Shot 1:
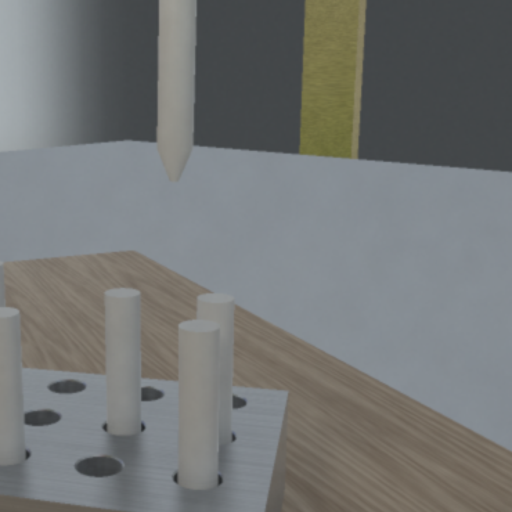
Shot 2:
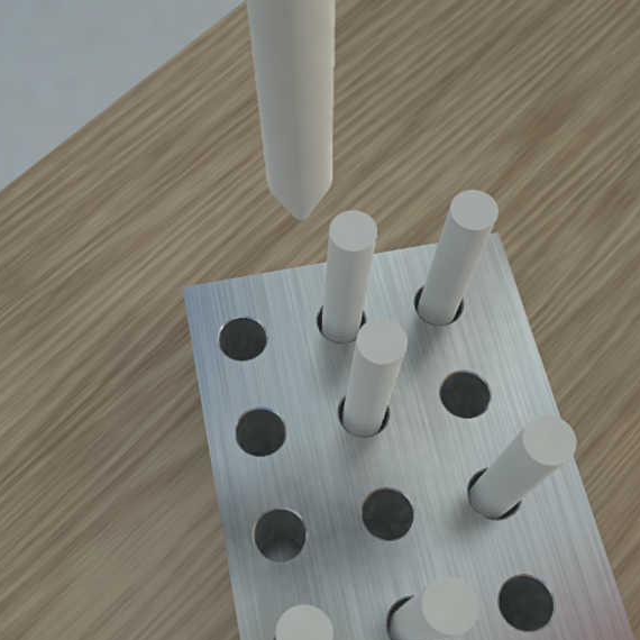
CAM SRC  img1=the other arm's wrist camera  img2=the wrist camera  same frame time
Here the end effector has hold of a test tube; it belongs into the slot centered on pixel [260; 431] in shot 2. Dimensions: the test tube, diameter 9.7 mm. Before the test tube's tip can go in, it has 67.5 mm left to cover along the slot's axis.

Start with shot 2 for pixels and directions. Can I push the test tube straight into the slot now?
No. Swing the test tube's tail end 2.4° to the right, pivoting on its bottom. Shift the test tube 9.6 mm to the left and 13.0 mm nearer to the camera. Then slide it straight in.
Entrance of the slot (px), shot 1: [144, 393]
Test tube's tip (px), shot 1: [174, 181]
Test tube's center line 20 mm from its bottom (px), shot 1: [175, 106]
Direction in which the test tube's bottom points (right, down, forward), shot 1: [0.00, 0.98, 0.21]
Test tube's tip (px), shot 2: [301, 213]
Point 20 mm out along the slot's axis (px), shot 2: [256, 400]
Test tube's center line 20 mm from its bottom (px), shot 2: [296, 123]
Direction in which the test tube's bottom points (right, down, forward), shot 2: [0.06, 0.33, 0.94]
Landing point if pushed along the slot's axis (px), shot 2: [298, 380]
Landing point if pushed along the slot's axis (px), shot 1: [173, 411]
